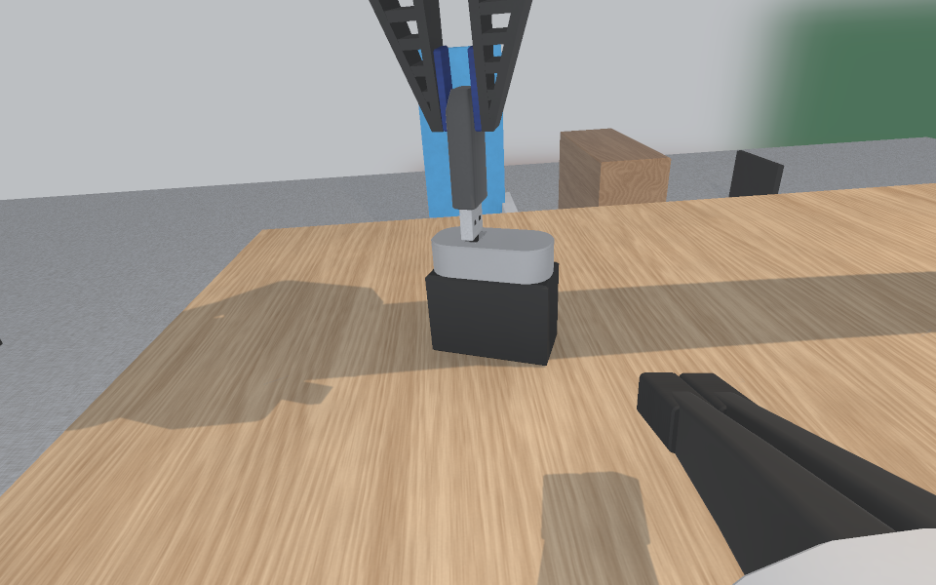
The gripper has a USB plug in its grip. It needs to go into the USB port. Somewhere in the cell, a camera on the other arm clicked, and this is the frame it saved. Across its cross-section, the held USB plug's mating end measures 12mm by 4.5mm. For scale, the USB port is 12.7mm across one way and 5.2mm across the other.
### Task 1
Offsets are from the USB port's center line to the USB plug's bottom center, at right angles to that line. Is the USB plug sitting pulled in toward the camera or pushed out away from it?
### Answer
Pulled in toward the camera, 19 mm.
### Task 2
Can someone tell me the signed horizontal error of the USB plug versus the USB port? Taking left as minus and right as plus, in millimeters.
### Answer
-1 mm
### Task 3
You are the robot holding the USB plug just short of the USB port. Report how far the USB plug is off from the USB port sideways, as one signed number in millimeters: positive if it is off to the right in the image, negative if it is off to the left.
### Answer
-1 mm
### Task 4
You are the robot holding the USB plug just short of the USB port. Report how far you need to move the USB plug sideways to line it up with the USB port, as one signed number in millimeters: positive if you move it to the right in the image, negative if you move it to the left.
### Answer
+1 mm
